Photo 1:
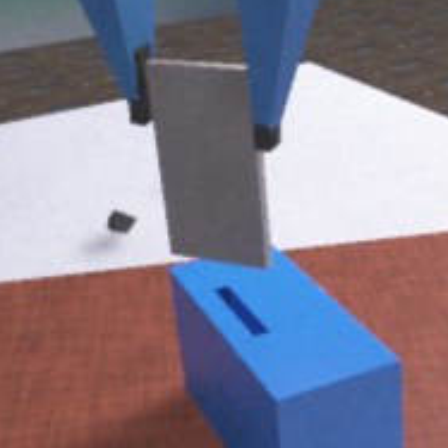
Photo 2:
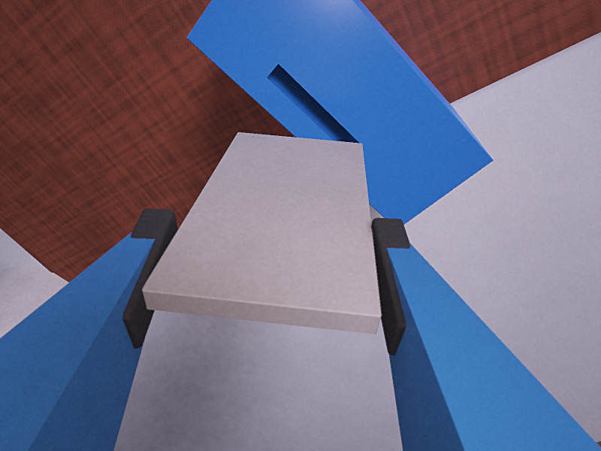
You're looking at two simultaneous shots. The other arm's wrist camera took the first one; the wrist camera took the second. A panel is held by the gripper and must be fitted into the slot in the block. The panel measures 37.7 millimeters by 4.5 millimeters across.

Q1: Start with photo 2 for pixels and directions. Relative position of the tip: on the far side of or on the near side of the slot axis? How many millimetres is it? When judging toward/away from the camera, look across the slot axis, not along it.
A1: Far side, 3.9 mm
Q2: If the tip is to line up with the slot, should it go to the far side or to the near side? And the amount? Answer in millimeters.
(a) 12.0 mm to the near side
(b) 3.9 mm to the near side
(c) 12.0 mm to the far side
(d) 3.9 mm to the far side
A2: b
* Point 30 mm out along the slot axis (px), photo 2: (309, 146)
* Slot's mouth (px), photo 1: (240, 309)
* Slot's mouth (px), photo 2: (315, 112)
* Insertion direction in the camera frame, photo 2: [0.09, -0.56, 0.82]
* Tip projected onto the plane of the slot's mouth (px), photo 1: (226, 312)
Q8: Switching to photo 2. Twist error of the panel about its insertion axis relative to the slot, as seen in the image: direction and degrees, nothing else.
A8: counterclockwise 39.2°
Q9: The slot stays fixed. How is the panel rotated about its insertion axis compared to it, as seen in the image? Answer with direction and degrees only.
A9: counterclockwise 39.2 degrees
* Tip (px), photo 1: (221, 259)
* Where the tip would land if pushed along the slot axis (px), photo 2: (304, 121)
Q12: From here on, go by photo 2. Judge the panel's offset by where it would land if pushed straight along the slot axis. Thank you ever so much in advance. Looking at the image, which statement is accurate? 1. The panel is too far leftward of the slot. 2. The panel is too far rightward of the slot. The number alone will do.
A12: 1
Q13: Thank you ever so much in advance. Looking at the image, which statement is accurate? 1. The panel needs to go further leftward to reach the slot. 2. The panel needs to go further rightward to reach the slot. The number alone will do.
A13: 2
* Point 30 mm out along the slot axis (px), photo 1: (232, 233)
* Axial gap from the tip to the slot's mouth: 20.9 mm
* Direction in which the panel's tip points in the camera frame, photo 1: [0.06, 0.90, 0.43]
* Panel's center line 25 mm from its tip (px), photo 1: (213, 192)
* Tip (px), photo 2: (299, 144)
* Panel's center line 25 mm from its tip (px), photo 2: (290, 183)
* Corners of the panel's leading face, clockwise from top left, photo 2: (238, 131), (362, 143), (360, 156), (238, 145)
